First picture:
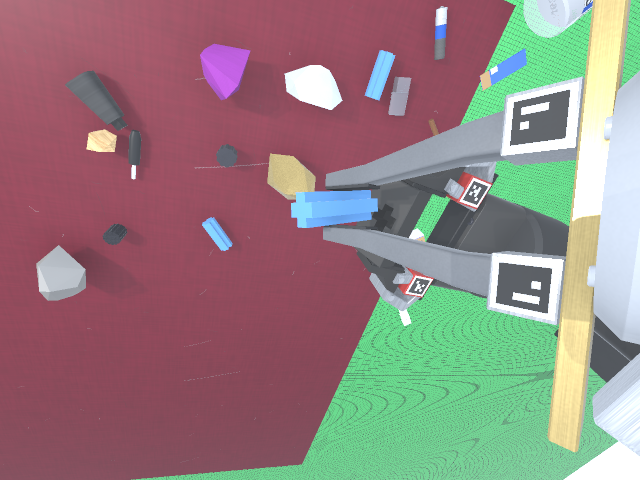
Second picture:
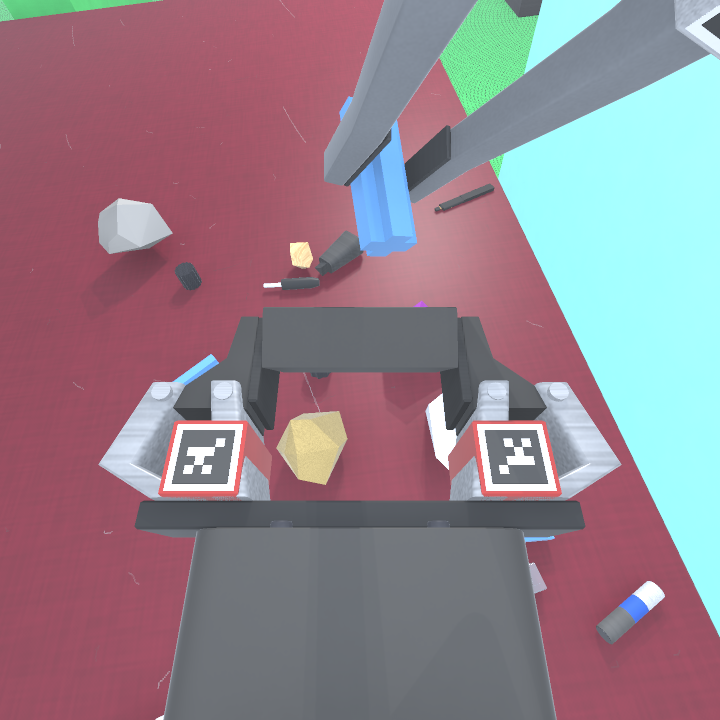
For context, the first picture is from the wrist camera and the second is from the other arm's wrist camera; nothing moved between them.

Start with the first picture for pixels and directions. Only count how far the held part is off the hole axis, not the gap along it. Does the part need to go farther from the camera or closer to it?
Farther from the camera, by 1.9 mm.
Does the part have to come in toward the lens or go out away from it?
out
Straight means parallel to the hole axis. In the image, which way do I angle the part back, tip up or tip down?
Tip down
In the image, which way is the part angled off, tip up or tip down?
Tip up
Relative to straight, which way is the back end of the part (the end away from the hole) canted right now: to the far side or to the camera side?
Far side
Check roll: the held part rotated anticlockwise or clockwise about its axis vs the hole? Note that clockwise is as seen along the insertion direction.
anticlockwise
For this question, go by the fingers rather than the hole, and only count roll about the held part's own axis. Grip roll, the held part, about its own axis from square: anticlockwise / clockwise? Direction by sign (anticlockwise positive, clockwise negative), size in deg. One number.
0
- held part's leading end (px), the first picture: [366, 204]
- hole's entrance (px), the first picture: [383, 218]
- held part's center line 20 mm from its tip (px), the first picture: [339, 207]
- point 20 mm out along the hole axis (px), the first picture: [362, 216]
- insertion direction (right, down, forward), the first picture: [0.73, 0.00, 0.69]
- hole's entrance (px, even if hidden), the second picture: [367, 315]
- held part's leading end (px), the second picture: [389, 246]
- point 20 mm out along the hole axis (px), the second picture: [367, 248]
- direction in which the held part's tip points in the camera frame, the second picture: [0.15, 0.99, -0.07]
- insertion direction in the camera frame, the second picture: [0.00, 1.00, -0.07]
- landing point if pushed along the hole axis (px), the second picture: [389, 315]
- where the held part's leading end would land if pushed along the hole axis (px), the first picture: [387, 207]
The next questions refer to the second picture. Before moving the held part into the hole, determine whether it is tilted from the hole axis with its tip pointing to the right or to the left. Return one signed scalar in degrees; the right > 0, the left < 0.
9
